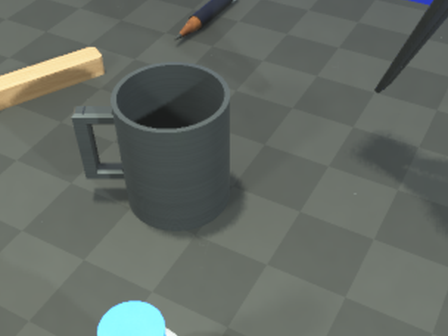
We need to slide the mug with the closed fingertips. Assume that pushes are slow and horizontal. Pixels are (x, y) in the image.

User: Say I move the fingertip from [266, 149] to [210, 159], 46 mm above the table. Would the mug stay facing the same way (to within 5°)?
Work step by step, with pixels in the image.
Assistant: In the image, it goes mostly left.
The center of mass is at [167, 154]. Projected to the push's height, it's at [166, 146].
The push's line passes below the center of mass.
Pushing left, below the center of mass, turns it clockwise.
Answer: No.
